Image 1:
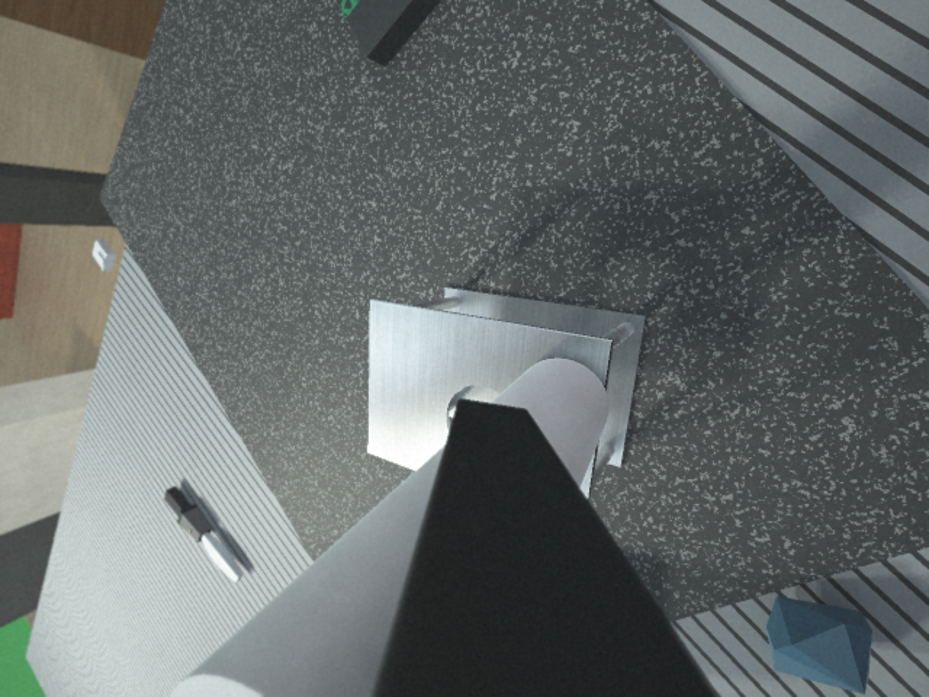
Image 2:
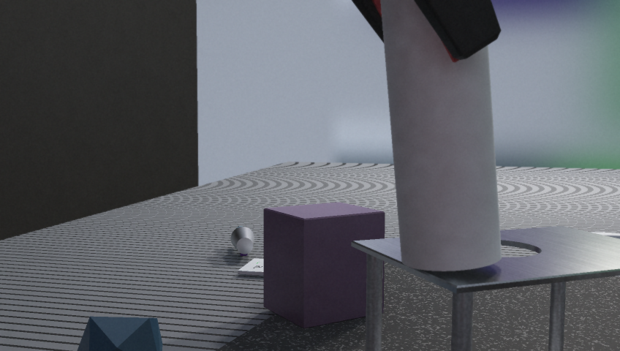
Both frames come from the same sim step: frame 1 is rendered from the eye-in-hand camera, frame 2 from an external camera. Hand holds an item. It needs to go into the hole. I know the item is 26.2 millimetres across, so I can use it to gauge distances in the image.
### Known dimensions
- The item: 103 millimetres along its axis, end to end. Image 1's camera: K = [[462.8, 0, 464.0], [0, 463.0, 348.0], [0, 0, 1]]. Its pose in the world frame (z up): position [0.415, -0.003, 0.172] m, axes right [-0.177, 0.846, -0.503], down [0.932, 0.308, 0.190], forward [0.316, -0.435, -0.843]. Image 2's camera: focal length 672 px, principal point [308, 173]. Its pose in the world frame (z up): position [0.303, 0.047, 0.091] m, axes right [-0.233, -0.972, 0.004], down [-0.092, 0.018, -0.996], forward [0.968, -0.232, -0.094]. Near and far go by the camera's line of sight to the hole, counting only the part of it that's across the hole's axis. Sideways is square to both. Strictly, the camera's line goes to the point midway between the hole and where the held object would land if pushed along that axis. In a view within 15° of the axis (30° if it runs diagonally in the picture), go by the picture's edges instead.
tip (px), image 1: [560, 403]
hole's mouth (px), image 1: [481, 425]
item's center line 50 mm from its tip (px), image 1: [496, 493]
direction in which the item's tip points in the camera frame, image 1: [0.42, -0.23, 0.88]
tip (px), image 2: [450, 257]
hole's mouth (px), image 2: [495, 247]
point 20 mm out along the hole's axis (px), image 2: [497, 181]
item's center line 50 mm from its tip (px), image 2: [437, 69]
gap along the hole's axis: 2 mm
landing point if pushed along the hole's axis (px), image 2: [450, 264]
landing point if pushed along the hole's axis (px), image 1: [562, 401]
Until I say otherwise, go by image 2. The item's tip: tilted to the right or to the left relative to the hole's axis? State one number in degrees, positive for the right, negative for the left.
5
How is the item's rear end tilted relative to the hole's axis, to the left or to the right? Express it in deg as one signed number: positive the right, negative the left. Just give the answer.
-5
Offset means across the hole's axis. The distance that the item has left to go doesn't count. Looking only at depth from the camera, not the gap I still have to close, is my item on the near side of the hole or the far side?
It's on the near side.
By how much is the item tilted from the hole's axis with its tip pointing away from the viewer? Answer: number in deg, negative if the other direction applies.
2
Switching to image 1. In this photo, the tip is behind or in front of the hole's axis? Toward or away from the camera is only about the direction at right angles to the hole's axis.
in front
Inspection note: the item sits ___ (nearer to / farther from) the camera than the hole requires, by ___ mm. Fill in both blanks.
Nearer to, 27 mm
